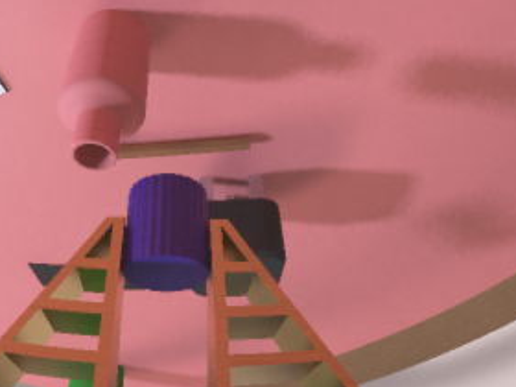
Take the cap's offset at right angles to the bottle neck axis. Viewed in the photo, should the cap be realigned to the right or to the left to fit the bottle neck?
Left

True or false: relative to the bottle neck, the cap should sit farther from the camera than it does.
False

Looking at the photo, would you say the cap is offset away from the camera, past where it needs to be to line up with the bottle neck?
Yes
